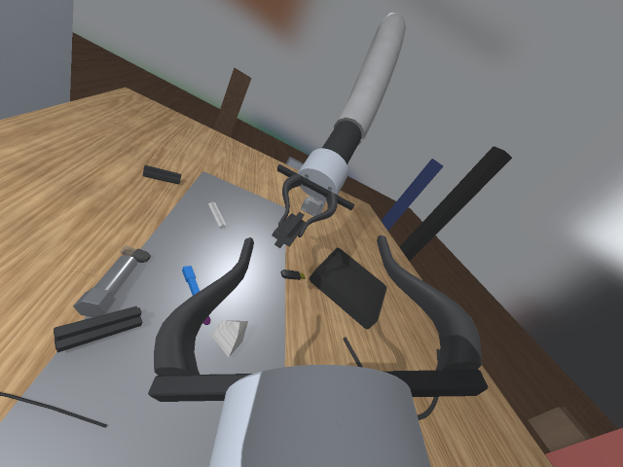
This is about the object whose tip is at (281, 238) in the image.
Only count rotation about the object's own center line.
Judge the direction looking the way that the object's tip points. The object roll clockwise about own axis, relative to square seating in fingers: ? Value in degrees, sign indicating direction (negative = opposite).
-5
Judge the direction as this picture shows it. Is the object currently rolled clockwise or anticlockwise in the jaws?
clockwise
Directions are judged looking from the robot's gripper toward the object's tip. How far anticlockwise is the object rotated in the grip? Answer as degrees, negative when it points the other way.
5
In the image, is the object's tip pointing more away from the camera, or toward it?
toward
